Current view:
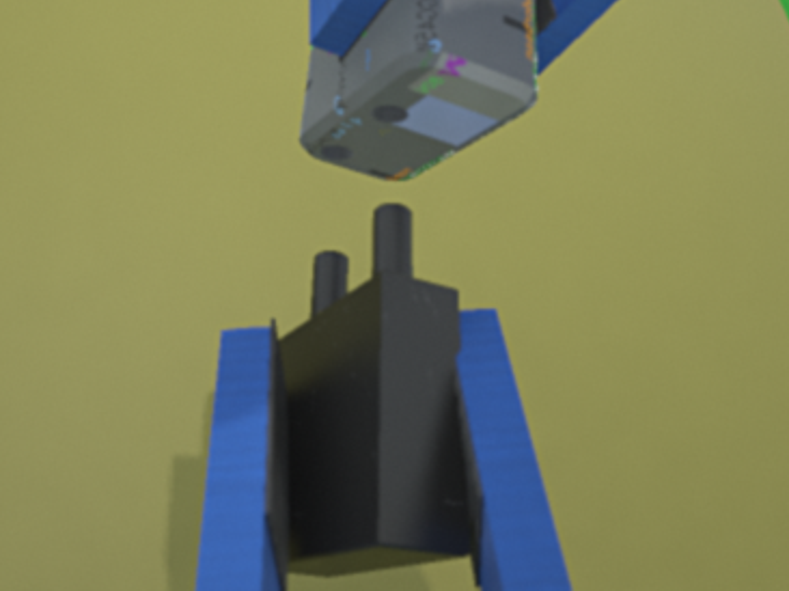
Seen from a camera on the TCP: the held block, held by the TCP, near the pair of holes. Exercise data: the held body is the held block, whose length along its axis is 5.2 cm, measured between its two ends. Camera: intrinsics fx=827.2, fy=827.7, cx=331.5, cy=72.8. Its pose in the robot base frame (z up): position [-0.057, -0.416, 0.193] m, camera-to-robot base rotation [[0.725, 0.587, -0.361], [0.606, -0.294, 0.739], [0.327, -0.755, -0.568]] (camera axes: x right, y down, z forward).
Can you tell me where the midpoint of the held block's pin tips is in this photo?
(360, 234)
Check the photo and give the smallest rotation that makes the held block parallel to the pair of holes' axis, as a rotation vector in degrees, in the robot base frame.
[4, 4, -1]
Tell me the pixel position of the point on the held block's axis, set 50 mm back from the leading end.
(350, 547)
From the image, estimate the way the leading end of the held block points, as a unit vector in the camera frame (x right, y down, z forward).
[0.05, -0.80, 0.59]
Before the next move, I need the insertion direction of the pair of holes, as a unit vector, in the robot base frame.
[-0.62, 0.69, 0.39]
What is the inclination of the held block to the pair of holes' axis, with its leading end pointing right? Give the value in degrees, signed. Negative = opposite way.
-3
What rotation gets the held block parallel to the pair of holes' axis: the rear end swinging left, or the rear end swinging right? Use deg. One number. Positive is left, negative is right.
3
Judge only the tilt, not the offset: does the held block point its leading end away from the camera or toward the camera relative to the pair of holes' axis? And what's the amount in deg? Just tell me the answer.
Away, 6 degrees
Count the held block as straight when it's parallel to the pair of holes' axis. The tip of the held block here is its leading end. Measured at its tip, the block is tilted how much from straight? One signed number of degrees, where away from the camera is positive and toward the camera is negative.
+6°
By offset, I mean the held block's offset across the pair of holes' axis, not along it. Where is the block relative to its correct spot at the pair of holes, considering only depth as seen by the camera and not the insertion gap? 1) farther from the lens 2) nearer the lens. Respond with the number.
2
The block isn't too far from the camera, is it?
No, it isn't.
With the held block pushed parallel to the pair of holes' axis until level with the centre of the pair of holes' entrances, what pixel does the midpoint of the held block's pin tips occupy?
(370, 107)
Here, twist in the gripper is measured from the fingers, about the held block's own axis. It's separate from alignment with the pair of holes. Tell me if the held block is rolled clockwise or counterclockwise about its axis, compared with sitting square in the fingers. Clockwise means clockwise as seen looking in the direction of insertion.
Clockwise
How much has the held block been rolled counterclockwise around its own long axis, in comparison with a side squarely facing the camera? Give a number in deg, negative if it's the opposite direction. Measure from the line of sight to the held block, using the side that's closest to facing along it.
-28
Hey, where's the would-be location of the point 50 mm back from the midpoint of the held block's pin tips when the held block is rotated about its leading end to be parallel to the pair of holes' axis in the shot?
(334, 548)
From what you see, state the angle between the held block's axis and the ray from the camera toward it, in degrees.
65 degrees
